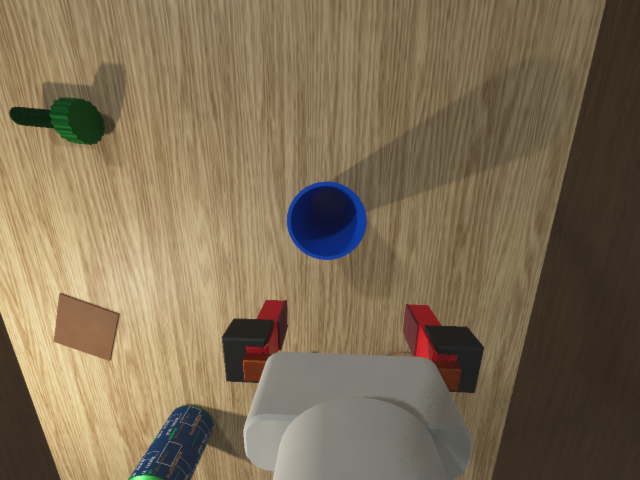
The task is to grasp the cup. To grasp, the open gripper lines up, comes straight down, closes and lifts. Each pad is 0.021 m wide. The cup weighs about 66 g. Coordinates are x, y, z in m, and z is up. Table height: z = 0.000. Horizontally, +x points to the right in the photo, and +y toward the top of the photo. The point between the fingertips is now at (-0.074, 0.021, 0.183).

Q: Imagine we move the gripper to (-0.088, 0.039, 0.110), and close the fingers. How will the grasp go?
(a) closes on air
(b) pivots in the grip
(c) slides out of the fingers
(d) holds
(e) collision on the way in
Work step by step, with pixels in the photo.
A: Open fingertips: (285, 253) and (369, 255)
Their height above the table: 0.110 m
Way in: clear.
Between the pads: nothing. They close 0.004 m short of it.
Answer: a

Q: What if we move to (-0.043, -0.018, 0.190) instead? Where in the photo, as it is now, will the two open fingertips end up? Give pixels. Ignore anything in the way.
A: (333, 372) and (449, 377)

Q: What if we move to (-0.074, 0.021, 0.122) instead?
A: (298, 276) and (386, 279)

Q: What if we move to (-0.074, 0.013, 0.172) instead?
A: (290, 316) and (398, 319)

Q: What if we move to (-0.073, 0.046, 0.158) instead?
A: (293, 265) and (399, 268)
